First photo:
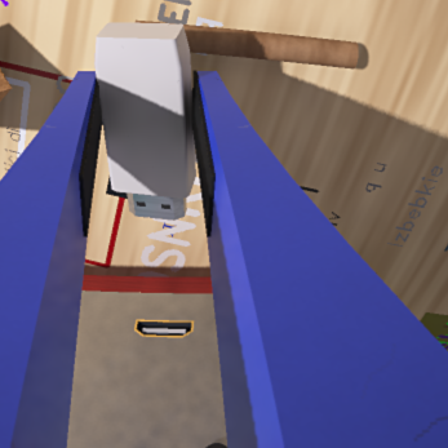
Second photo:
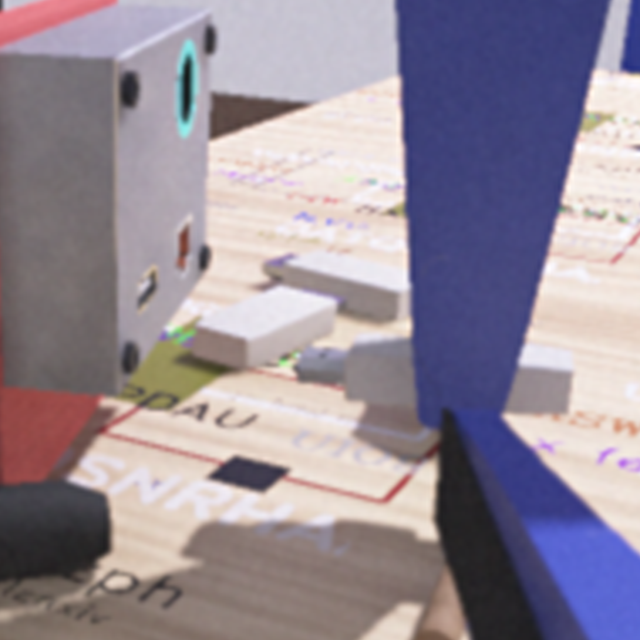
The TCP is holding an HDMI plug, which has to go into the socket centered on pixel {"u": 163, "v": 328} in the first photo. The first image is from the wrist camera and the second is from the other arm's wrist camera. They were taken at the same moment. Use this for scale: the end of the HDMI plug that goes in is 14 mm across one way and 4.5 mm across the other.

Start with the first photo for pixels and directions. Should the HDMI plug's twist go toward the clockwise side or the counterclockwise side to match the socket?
counterclockwise
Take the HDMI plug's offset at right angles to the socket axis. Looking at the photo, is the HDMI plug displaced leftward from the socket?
No
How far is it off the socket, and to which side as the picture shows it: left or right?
2 mm to the right
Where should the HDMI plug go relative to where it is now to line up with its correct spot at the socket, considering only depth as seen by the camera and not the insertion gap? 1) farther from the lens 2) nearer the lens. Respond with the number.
2
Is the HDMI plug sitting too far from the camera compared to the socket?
Yes
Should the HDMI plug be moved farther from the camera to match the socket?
No
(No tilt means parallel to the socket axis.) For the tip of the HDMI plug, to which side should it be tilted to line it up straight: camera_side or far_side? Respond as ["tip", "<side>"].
["tip", "camera_side"]
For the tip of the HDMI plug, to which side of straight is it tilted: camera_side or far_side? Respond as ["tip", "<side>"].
["tip", "far_side"]
